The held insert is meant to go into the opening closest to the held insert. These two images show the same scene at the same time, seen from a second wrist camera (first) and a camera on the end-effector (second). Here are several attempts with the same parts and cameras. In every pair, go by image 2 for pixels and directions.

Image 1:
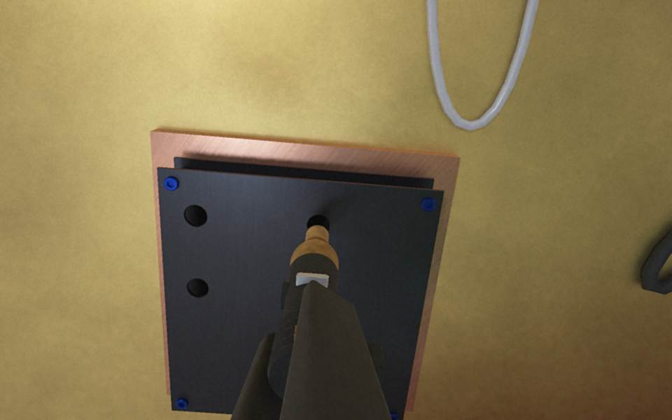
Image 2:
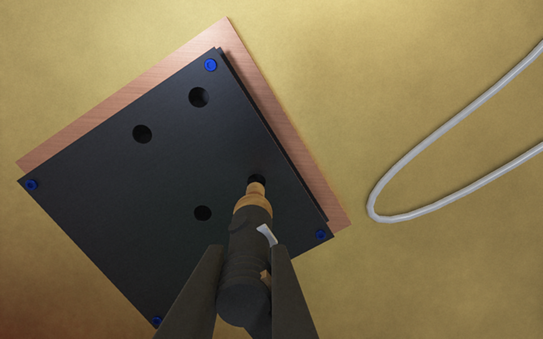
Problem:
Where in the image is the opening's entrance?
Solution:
[256, 182]

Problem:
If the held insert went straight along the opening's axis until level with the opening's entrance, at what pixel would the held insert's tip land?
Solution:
[256, 182]

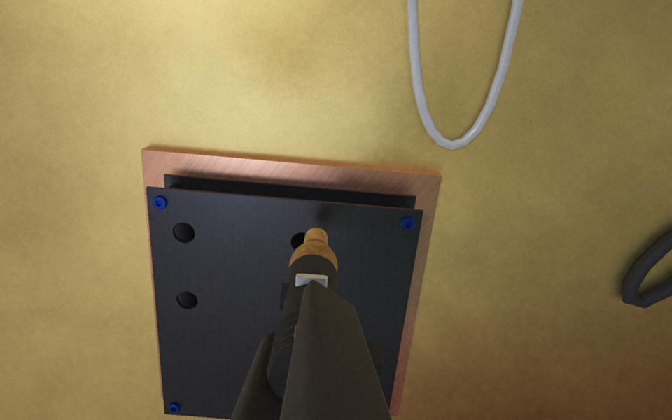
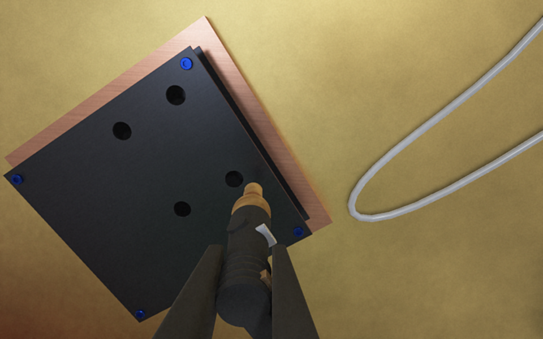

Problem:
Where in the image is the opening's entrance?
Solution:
[234, 179]

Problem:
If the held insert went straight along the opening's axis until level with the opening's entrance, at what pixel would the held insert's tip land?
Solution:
[255, 180]

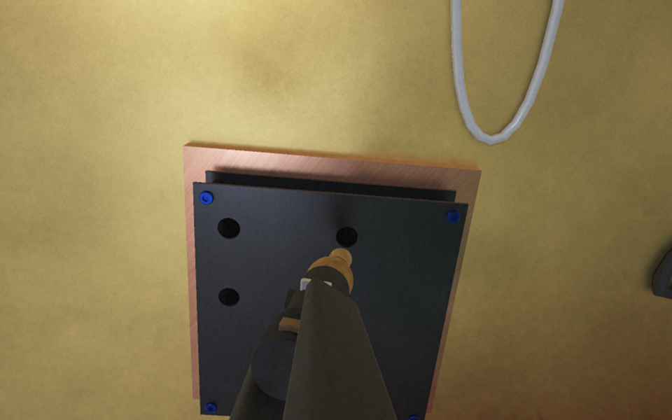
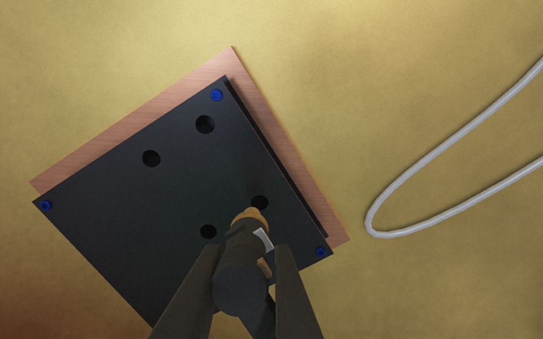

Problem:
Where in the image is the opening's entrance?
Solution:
[259, 203]

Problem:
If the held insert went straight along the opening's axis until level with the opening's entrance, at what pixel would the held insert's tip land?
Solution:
[253, 201]

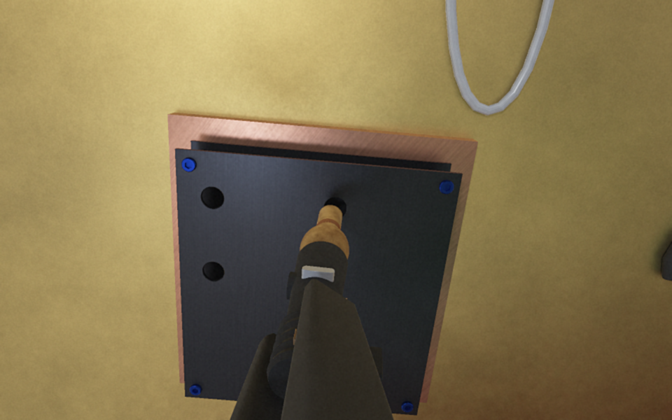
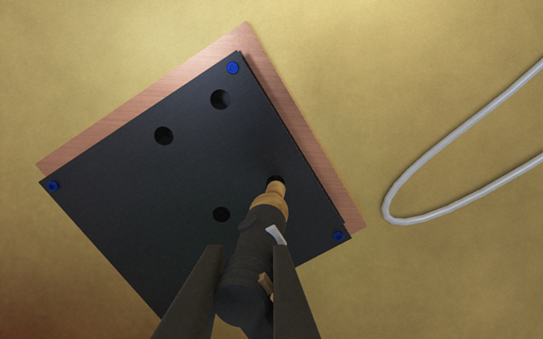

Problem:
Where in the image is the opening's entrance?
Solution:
[275, 183]

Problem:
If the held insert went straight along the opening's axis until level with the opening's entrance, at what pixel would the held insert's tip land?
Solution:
[276, 179]
